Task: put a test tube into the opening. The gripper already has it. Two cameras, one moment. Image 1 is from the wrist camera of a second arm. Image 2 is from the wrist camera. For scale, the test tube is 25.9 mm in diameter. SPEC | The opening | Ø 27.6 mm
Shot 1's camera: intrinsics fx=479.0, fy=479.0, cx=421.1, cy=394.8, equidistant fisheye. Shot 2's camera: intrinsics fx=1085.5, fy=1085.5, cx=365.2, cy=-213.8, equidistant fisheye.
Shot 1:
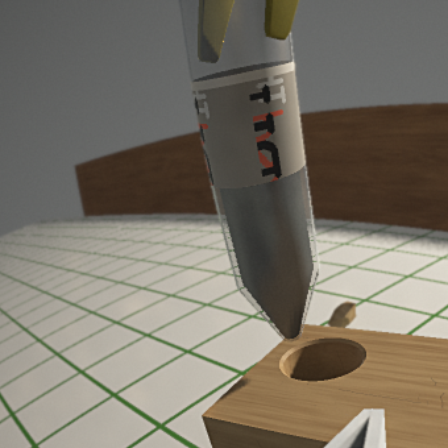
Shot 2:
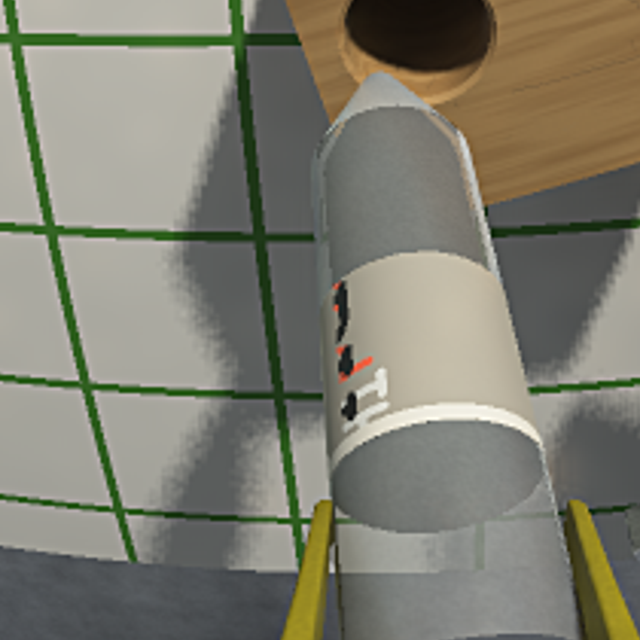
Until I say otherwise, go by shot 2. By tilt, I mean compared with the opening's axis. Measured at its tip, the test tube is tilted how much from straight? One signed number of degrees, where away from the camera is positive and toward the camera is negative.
-9.0°
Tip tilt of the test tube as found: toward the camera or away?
As found, the tip is tilted 9.0° toward the camera.
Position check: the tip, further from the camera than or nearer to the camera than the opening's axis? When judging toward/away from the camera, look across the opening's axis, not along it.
further
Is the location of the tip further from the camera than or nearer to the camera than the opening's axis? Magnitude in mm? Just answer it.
further, 6.2 mm
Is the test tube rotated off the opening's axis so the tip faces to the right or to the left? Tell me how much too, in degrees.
left, 6.6 degrees
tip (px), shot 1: (291,335)
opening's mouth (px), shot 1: (322,357)
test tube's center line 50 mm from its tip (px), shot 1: (261,192)
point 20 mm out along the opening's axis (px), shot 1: (315,302)
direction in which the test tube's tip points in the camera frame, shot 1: [0.02, 0.71, 0.70]
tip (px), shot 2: (379,86)
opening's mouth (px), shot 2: (417,35)
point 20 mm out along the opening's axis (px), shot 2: (417,83)
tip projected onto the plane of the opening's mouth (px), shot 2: (380,64)
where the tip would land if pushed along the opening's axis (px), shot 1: (296,360)
